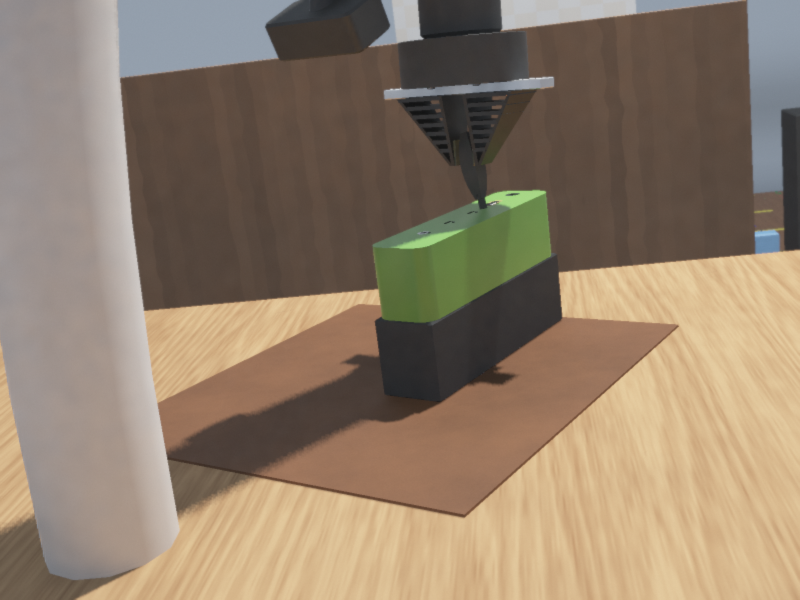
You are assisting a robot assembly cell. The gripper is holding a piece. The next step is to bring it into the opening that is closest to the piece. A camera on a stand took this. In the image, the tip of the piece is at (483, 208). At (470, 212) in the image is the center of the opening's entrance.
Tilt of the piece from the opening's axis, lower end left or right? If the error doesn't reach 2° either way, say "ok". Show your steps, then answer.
Lower end at (483, 208)
30 mm back along its center line: (472, 162)
If it were straight, that would be at (478, 162)
The difference has a component of 5.9 px left
At about 1.59 px/mm, that's 5.9 / 1.59 = 3.7 mm
Its upper end leans asin(3.7 / 30) = 7° that way, so its lower end points right
Final answer: right
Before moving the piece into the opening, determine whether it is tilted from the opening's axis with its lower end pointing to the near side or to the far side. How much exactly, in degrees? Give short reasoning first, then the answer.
If it were straight, the piece would be seen about 79° from end-on
It's seen about 93° from end-on
Its upper end leans 93 - 79 = 14° to the far side, so its lower end points to the near side
Final answer: near side, 14°
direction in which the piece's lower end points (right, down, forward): [0.23, 0.97, 0.02]
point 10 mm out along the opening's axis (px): (469, 196)
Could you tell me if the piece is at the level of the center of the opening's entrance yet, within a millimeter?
yes
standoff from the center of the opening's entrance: 0.6 mm
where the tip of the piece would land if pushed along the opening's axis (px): (483, 209)
